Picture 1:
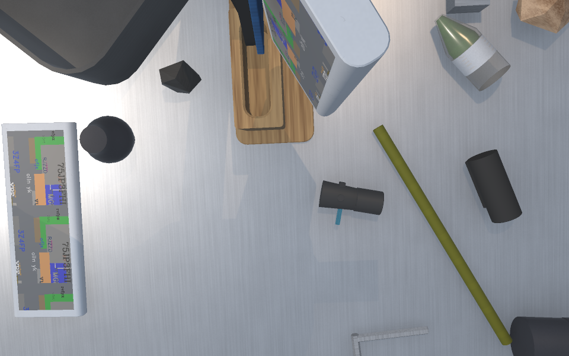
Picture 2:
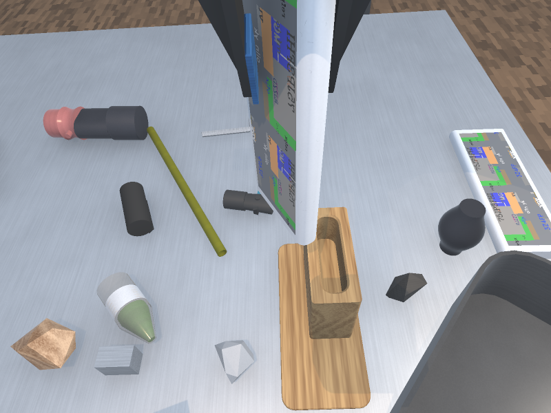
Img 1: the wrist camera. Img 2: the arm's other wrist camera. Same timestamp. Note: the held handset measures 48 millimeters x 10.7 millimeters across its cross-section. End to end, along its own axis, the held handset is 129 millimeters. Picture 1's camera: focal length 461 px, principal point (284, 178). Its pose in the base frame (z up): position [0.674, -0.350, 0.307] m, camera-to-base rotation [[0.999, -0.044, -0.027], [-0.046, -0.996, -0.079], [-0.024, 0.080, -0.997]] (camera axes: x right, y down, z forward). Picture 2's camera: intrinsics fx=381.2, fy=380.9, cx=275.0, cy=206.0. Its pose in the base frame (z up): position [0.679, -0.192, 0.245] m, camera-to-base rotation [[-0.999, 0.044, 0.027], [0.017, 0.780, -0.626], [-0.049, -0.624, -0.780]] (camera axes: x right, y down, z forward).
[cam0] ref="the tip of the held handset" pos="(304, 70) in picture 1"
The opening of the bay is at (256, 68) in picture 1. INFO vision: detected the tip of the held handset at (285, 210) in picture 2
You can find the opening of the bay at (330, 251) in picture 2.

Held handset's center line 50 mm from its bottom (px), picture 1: (305, 46)
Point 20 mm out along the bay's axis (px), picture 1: (252, 61)
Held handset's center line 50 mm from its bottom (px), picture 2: (282, 140)
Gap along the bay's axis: 30 mm
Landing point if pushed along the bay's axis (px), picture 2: (286, 242)
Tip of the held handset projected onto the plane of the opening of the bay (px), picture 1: (303, 79)

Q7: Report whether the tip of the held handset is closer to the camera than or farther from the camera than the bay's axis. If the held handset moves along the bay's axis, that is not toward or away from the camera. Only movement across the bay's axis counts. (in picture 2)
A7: Farther

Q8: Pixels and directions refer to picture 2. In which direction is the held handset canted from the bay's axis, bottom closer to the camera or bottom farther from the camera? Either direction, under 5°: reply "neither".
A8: neither

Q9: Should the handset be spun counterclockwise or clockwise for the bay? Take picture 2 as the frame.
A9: Clockwise

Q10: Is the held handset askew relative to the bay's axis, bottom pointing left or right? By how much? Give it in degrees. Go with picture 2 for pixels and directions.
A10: Left, 1°

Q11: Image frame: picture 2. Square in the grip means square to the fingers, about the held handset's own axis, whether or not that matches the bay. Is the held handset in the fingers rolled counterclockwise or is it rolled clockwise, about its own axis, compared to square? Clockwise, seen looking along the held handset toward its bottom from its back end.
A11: Counterclockwise

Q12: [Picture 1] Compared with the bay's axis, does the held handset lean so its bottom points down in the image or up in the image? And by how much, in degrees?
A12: Down, 1°

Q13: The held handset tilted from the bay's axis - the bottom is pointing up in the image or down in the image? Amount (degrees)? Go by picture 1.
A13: Down, 1°
